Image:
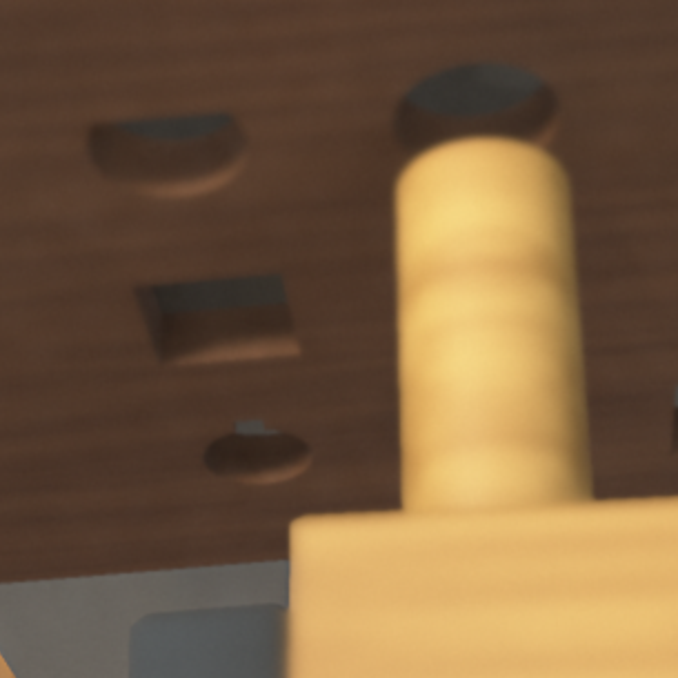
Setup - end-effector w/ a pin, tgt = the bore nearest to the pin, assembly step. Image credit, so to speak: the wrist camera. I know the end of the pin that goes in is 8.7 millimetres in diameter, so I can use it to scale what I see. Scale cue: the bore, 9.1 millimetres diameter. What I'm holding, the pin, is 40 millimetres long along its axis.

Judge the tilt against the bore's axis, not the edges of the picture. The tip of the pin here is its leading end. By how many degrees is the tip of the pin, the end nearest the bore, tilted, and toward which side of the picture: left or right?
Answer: 2° to the right
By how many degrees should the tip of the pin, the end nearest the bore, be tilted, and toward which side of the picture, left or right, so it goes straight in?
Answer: 2° to the left
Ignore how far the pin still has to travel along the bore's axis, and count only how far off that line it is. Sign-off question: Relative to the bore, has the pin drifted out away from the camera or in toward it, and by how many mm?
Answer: In toward the camera, 0.8 mm
